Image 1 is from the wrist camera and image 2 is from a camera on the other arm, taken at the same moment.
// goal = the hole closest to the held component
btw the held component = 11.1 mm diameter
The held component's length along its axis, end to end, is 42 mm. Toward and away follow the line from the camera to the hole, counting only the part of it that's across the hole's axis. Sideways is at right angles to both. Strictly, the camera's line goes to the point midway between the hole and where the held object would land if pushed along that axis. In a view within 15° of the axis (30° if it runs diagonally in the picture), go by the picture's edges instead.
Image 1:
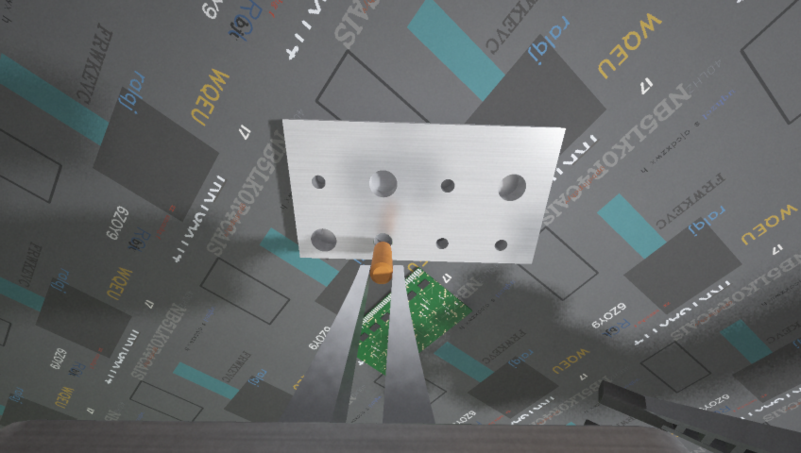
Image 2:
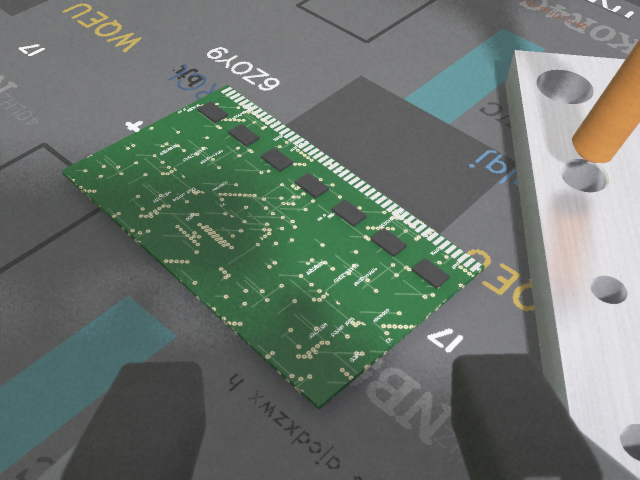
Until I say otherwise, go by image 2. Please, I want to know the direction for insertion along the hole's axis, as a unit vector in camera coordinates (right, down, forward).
[-0.04, 0.67, 0.74]
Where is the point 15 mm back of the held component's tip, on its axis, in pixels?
[621, 107]
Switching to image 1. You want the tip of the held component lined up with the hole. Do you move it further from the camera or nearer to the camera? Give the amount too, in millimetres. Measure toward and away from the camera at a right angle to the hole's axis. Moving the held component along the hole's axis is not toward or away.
1 mm nearer
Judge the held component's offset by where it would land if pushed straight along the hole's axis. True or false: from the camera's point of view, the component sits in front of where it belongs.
False
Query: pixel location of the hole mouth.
[383, 242]
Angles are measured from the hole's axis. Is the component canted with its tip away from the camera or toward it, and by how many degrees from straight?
Tip away from the camera, 12°
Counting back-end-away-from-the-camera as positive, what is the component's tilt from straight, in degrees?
-12 degrees
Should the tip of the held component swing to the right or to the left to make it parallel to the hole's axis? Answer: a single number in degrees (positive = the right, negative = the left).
1
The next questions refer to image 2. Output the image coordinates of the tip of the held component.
[589, 151]
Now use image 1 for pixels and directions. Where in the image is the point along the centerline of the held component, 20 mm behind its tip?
[382, 259]
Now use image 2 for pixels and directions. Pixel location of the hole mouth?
[584, 175]
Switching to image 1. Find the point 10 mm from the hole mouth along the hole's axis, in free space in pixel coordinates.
[382, 249]
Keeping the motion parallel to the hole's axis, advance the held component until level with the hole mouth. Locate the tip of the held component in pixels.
[383, 243]
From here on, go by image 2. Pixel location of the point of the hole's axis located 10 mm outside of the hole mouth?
[595, 145]
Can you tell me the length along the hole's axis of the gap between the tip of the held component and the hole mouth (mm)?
8
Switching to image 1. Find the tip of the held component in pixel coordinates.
[382, 249]
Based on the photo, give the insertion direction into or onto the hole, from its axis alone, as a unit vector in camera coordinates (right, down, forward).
[0.01, -0.39, 0.92]
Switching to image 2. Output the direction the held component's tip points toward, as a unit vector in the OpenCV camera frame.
[-0.24, 0.61, 0.76]
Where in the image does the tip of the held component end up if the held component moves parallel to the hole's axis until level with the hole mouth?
[579, 175]
